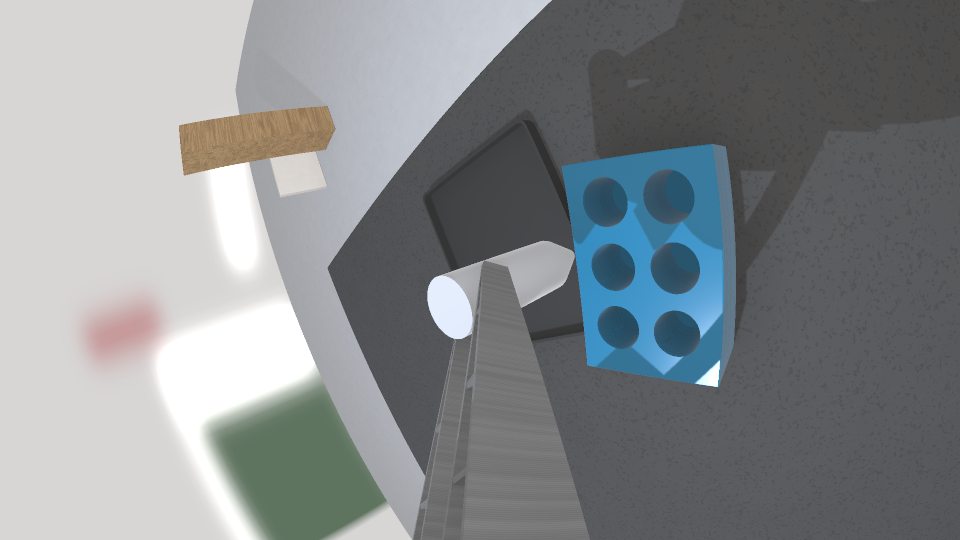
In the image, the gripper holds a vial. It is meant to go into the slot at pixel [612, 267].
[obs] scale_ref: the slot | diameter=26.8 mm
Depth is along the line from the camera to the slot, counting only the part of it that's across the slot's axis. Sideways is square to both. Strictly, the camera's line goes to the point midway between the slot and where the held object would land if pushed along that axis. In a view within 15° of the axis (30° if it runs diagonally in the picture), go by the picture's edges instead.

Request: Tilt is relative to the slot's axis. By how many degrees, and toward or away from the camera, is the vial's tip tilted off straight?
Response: 2 degrees, away from the camera.
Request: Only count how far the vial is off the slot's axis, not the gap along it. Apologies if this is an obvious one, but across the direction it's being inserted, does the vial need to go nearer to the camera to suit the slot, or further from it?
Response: nearer
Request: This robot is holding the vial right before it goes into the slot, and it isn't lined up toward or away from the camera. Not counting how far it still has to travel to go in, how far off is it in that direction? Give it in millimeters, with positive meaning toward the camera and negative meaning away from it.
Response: -14.3 mm
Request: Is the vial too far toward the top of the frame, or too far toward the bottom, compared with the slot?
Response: Too far toward the top
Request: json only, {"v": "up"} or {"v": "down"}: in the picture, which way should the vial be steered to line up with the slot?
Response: {"v": "down"}
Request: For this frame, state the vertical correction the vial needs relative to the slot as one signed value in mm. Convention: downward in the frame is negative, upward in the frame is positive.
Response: -17.0 mm
